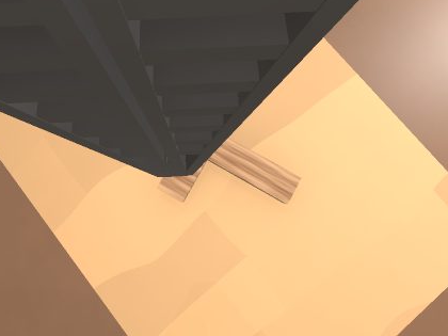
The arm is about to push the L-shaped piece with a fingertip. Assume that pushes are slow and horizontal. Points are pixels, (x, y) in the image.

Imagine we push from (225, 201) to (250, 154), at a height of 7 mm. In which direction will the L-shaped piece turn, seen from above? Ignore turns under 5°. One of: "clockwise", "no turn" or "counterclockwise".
counterclockwise
